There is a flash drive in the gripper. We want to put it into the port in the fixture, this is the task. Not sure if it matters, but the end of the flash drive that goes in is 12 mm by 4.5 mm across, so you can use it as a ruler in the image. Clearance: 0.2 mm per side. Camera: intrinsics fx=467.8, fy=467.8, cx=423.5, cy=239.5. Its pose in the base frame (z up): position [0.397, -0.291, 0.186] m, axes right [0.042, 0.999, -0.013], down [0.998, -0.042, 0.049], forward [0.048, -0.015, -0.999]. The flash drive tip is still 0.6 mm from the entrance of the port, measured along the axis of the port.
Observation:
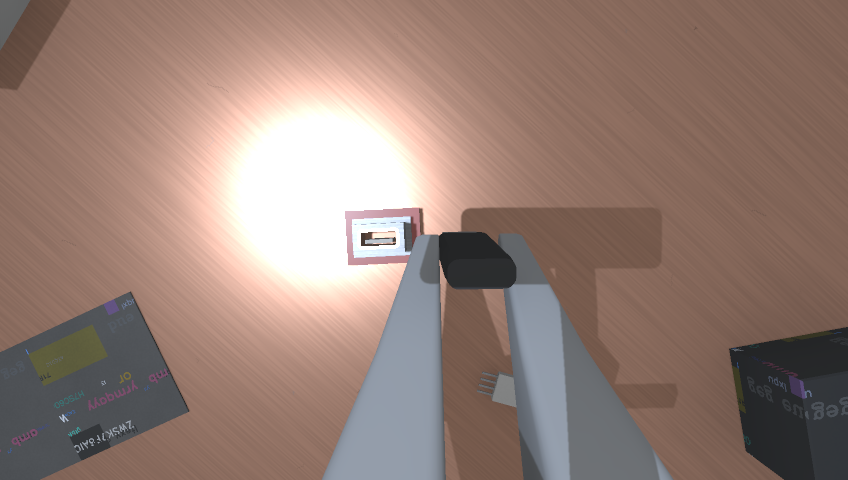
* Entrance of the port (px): (378, 238)
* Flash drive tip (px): (459, 238)
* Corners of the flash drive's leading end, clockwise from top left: (442, 231), (476, 231), (476, 244), (442, 244)
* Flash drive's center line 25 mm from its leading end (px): (468, 251)
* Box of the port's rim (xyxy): [360, 230, 396, 246]
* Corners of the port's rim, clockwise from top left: (360, 232), (395, 230), (396, 244), (361, 246)
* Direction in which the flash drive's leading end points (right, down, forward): [-0.03, -0.16, 0.99]
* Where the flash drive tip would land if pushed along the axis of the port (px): (459, 237)
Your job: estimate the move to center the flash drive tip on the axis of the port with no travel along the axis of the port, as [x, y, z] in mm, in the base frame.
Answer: [-0.9, -28.1, 0.0]
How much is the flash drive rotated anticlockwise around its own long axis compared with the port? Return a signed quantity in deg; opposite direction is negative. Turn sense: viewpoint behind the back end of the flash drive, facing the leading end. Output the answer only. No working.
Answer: -2
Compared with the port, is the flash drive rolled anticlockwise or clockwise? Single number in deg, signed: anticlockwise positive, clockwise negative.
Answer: -2
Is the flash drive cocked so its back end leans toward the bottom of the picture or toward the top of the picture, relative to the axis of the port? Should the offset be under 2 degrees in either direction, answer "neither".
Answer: Down
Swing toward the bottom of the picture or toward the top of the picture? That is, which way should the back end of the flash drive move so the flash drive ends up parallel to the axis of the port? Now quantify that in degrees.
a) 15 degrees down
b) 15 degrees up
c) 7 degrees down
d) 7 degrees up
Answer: d
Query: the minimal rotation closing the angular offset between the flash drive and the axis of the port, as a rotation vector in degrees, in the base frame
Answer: [2, -7, 0]
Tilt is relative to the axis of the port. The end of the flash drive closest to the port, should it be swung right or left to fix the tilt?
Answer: It should be swung right.
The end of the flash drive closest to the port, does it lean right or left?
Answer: It leans left.
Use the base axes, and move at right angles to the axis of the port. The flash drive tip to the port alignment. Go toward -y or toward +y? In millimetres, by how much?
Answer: -y, 28.1 mm
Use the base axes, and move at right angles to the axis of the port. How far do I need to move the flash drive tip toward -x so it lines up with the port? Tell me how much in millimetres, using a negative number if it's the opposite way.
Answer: +0.9
